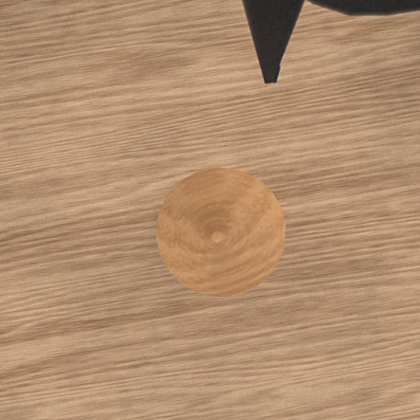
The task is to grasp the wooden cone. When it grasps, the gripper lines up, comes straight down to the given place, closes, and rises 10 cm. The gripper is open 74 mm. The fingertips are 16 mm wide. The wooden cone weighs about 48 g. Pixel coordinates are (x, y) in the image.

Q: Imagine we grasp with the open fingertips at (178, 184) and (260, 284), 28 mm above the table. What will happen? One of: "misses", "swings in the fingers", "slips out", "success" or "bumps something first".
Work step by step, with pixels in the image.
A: Way in: clear.
The fingers overlap it by 14 mm from their tips.
They meet a corner or a slope.
That's too steep for friction to hold.
Answer: slips out
